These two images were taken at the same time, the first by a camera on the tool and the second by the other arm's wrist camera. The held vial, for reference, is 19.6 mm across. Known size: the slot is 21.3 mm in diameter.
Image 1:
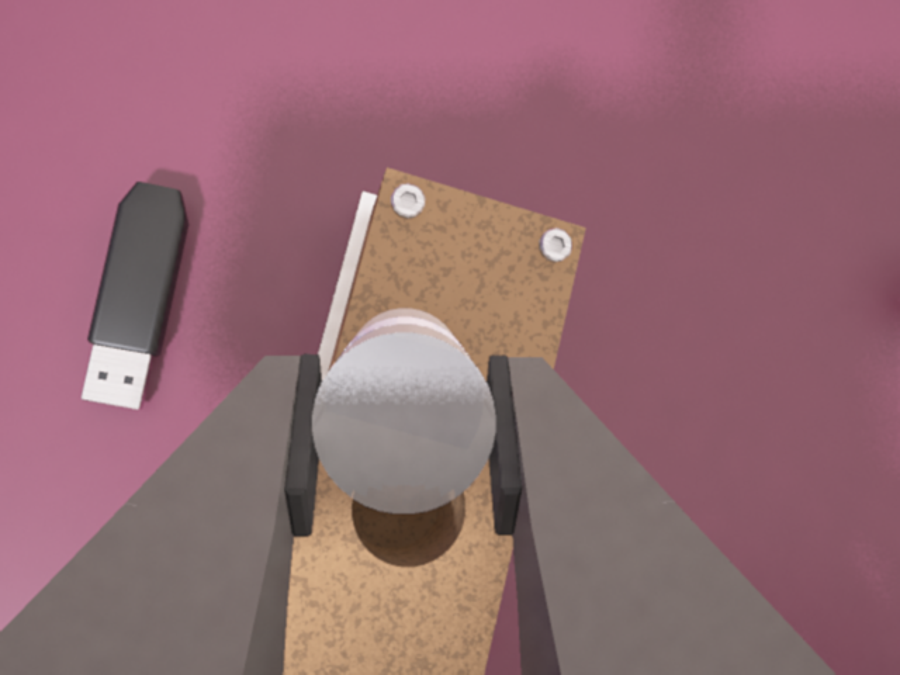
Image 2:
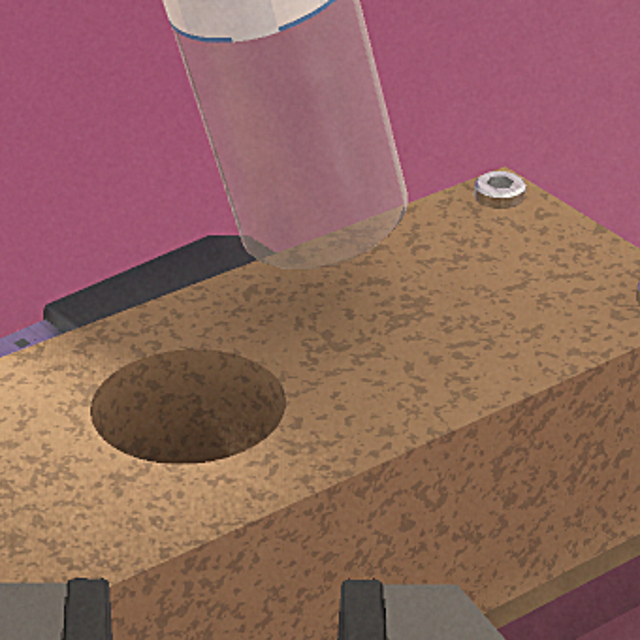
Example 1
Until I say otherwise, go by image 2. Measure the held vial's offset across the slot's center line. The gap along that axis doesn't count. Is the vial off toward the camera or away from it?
away
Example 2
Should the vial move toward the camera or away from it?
toward
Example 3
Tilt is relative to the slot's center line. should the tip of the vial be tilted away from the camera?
no
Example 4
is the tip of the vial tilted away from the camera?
yes
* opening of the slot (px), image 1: [409, 508]
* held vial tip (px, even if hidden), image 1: [404, 363]
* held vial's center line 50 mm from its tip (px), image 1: [404, 410]
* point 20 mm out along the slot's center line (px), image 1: [426, 519]
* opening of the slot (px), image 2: [188, 404]
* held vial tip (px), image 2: [325, 222]
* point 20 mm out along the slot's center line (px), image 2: [175, 244]
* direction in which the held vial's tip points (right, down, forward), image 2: [0.24, 0.70, 0.67]
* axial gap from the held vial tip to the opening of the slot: 10.0 mm
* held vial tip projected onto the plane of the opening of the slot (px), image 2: [327, 296]
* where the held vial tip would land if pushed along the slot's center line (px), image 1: [397, 367]
